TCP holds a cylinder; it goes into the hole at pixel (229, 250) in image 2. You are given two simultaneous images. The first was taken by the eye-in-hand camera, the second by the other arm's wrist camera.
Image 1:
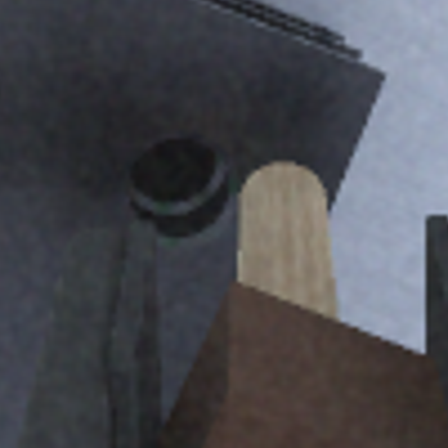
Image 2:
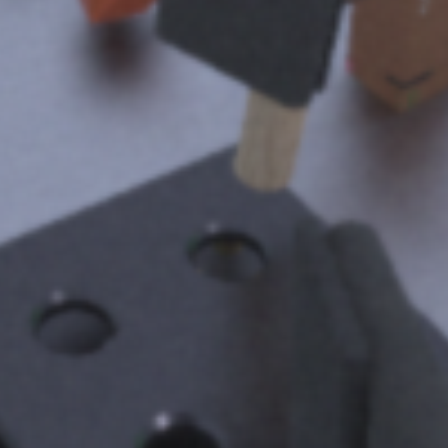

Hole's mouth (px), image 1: (179, 190)
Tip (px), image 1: (282, 203)
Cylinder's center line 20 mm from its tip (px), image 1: (286, 291)
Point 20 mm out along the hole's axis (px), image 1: (192, 239)
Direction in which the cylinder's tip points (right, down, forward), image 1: [-0.02, -0.25, 0.97]
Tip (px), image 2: (264, 167)
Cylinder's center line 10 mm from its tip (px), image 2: (273, 123)
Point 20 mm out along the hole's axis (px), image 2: (235, 145)
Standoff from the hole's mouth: 0.0088 m
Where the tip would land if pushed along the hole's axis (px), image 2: (261, 212)
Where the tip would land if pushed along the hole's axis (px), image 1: (272, 183)
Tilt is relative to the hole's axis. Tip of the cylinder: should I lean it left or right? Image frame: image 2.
Right.
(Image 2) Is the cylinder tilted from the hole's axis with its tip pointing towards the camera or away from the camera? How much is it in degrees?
9.4° away
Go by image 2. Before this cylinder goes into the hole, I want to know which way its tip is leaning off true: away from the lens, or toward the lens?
Away from the lens
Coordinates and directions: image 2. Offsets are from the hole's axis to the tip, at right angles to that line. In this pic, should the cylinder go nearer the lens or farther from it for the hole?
Nearer
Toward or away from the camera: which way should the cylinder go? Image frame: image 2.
Toward the camera
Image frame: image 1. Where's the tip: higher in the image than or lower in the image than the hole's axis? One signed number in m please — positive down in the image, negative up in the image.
-0.0004
